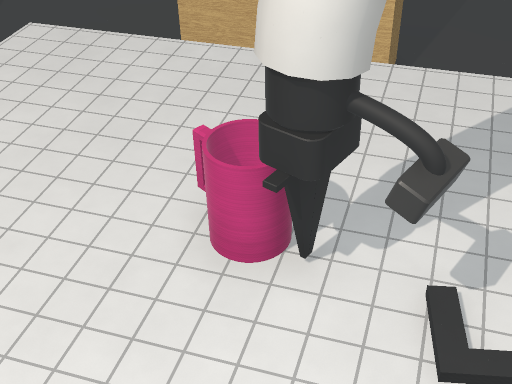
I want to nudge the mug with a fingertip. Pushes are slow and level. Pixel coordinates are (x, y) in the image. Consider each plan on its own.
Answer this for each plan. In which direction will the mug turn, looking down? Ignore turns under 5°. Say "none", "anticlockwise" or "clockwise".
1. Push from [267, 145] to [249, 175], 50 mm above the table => none
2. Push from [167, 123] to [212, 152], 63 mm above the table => none
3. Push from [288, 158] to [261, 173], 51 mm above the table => none
